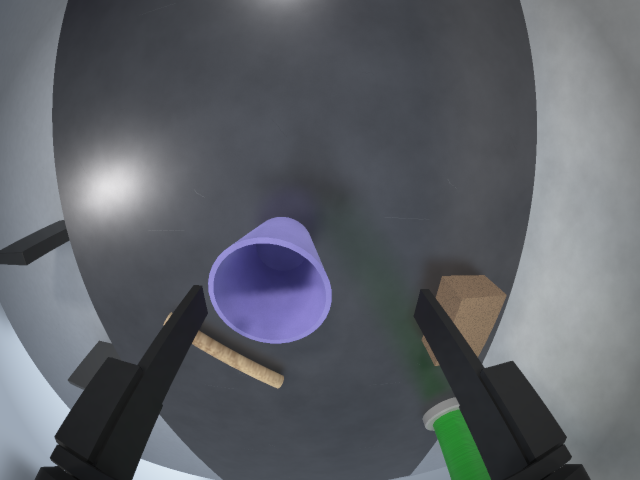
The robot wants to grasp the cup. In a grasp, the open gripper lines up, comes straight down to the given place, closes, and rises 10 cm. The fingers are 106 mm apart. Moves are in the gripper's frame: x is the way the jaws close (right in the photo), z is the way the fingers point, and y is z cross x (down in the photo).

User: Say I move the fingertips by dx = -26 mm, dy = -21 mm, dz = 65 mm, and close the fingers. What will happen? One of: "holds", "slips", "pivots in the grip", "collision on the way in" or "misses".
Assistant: slips

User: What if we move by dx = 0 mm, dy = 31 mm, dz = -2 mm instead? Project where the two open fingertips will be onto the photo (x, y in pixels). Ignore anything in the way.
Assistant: [215, 346] and [405, 348]

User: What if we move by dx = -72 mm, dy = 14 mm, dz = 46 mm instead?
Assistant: [147, 273] and [282, 281]

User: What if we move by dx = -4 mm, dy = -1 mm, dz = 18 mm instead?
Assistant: [209, 279] and [398, 283]

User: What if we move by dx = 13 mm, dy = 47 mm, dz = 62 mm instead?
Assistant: [259, 307] and [392, 307]
